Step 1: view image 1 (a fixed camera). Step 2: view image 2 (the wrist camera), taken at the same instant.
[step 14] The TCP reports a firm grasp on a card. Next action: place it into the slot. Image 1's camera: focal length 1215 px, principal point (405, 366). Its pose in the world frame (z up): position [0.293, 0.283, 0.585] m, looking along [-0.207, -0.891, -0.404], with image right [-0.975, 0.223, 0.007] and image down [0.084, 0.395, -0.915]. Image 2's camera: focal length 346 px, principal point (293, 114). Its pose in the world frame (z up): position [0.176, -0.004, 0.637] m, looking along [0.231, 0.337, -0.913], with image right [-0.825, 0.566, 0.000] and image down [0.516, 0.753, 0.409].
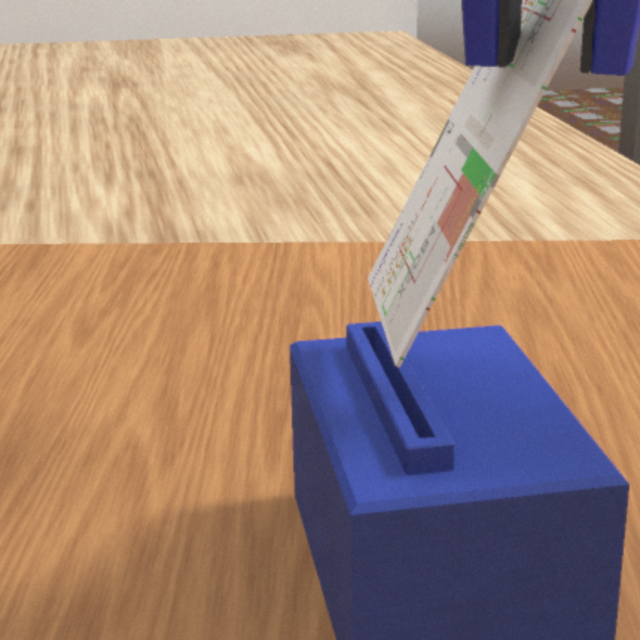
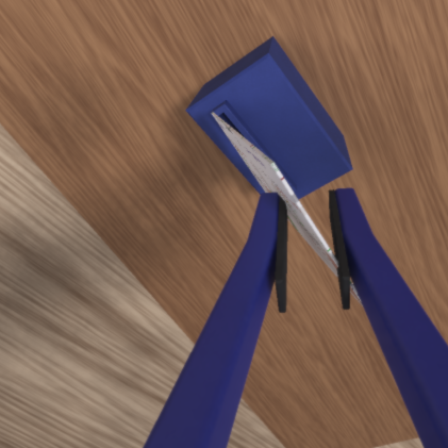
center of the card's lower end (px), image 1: (381, 319)
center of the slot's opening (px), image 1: (394, 376)
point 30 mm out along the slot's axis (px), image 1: (395, 237)
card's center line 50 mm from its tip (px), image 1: (494, 99)
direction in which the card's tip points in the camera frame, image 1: [-0.45, 0.85, 0.28]
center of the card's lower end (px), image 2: (243, 158)
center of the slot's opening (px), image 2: (255, 155)
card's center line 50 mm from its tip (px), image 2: (278, 194)
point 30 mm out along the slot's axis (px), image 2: (248, 190)
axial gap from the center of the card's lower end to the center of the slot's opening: 10.3 mm
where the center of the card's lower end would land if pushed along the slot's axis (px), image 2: (245, 147)
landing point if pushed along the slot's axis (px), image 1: (381, 365)
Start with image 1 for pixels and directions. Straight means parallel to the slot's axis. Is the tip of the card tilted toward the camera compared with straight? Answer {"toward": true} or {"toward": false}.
{"toward": true}
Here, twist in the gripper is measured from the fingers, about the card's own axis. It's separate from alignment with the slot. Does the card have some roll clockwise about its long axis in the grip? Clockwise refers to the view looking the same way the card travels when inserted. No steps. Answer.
no
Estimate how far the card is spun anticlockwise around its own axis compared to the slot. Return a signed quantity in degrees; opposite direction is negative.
-6
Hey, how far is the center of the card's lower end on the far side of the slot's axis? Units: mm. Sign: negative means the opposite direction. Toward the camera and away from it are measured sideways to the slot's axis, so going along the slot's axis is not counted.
6.0
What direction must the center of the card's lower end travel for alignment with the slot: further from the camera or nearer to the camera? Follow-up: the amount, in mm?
nearer, 6.0 mm
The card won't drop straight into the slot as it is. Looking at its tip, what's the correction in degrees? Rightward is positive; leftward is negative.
+26°
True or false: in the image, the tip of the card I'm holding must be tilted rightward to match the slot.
True
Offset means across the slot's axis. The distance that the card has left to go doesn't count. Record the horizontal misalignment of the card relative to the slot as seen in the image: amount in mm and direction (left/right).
2.7 mm left
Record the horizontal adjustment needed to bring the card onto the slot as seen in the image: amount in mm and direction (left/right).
2.7 mm right
